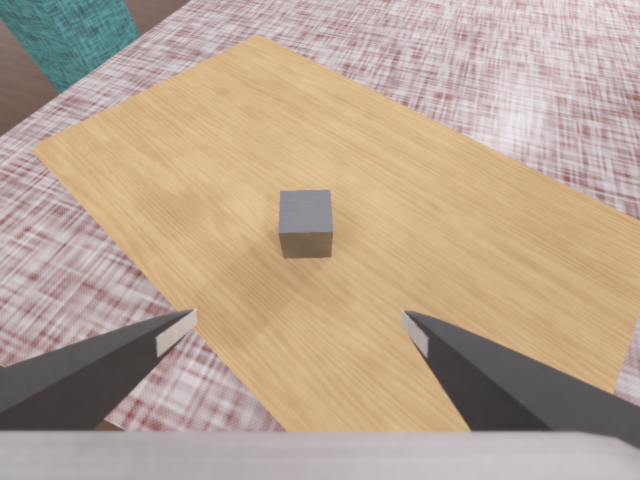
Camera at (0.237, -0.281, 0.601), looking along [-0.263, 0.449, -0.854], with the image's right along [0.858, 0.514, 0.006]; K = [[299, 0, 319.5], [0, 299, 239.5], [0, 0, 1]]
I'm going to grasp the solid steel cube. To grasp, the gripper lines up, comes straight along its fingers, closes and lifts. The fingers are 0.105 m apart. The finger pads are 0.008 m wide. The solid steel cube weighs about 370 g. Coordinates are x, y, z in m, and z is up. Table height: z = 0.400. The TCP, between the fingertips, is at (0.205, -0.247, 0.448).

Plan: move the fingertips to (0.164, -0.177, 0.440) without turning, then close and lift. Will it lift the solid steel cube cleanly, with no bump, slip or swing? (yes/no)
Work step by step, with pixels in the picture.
Open fingertips: (227, 204) and (382, 204)
Their height above the table: 0.040 m
Way in: clear.
Between the pads: nothing. They close 0.002 m short of it.
Answer: no
